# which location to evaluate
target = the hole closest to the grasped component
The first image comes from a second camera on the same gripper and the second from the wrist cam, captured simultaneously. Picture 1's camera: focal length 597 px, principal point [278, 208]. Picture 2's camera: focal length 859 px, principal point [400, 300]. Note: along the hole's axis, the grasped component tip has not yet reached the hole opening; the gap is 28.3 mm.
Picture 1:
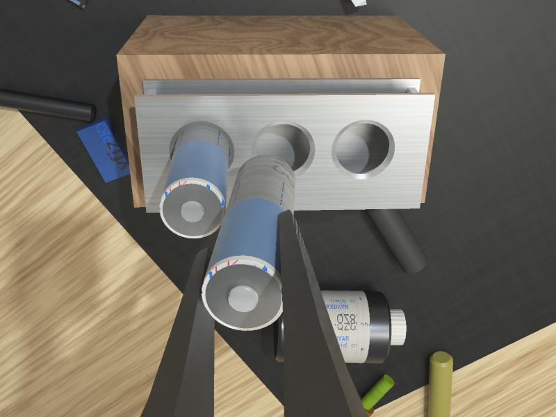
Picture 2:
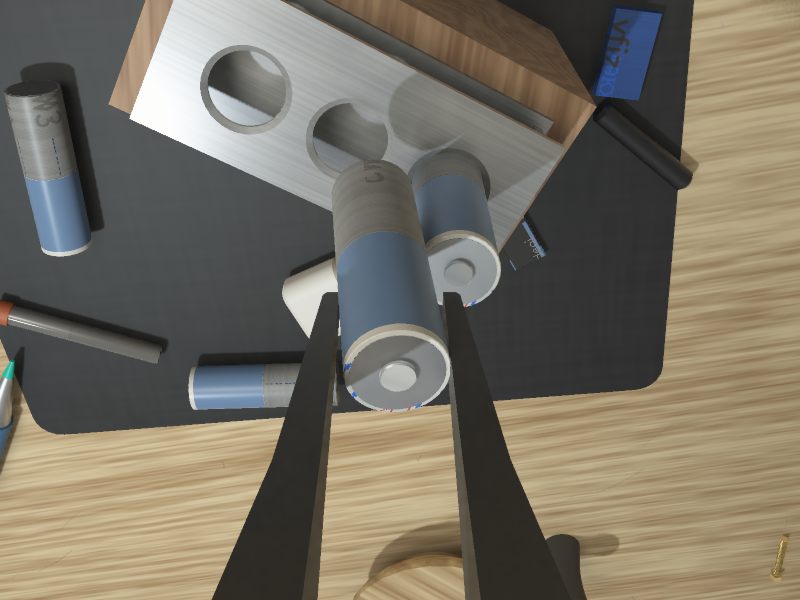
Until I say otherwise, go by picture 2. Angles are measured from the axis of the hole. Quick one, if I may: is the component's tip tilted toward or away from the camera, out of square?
Toward
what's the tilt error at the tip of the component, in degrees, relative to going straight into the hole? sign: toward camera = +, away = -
+3.9°
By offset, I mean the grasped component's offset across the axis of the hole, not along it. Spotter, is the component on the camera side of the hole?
No
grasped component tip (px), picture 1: [266, 182]
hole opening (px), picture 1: [283, 151]
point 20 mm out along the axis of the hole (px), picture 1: [286, 172]
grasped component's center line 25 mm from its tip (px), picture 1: [259, 214]
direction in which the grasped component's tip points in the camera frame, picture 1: [0.06, -0.44, 0.89]
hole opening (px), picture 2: [350, 141]
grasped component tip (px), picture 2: [372, 194]
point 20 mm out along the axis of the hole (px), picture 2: [347, 169]
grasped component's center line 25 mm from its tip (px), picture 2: [379, 247]
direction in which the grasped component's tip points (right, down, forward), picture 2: [-0.10, -0.59, 0.80]
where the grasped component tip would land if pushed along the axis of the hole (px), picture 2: [374, 152]
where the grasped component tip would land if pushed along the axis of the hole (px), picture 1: [263, 151]
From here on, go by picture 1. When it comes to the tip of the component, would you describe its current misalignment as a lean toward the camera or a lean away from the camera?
Away
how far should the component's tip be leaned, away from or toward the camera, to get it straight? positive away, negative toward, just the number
-2.2°
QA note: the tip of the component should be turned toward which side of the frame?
Left
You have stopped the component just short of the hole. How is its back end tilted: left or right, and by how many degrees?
Left, 6.3°
